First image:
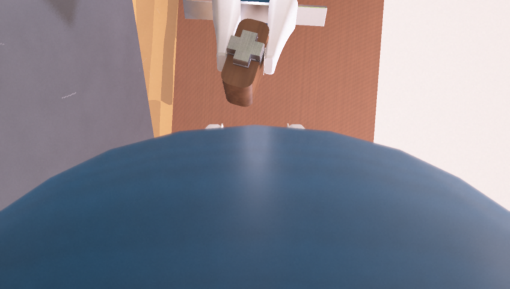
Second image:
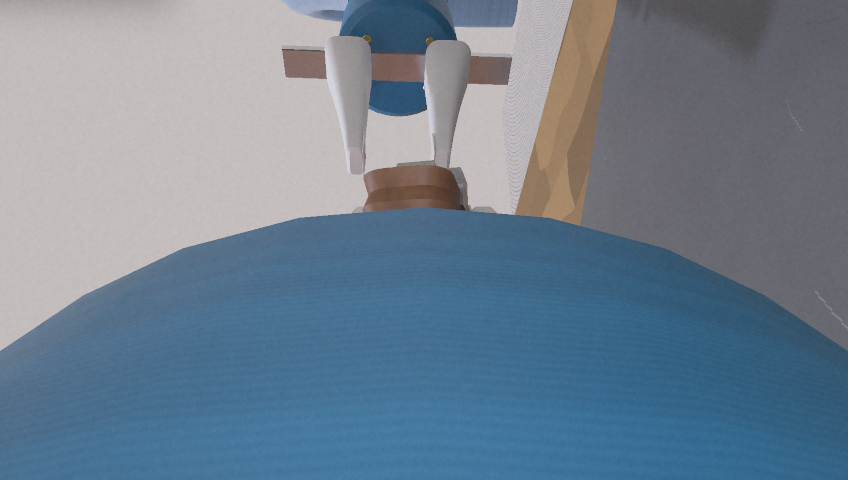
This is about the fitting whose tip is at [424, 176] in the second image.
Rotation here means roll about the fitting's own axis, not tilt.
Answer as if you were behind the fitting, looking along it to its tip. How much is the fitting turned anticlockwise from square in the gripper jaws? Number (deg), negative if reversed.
12

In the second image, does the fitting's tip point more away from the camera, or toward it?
Away

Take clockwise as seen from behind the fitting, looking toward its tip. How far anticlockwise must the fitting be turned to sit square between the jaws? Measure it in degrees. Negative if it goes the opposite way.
-12

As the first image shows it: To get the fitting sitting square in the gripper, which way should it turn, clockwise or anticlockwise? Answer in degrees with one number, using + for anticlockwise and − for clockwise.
12
